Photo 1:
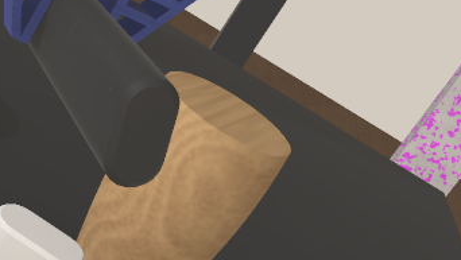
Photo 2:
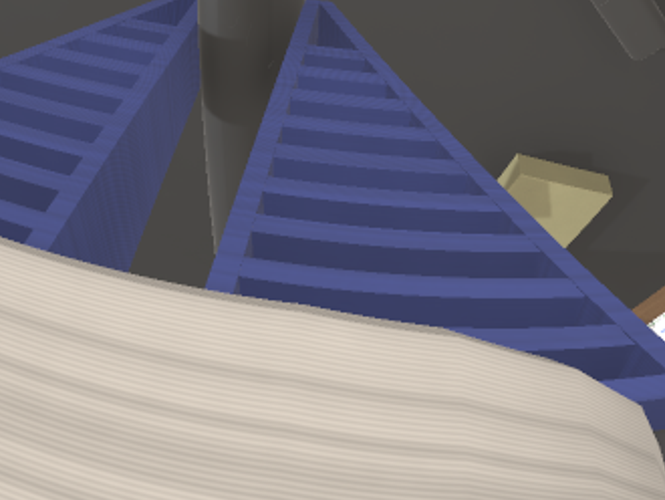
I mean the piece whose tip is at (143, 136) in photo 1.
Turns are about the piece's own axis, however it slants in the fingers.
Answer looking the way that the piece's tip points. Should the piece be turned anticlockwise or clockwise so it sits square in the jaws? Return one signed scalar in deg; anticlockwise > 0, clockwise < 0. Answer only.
15.0
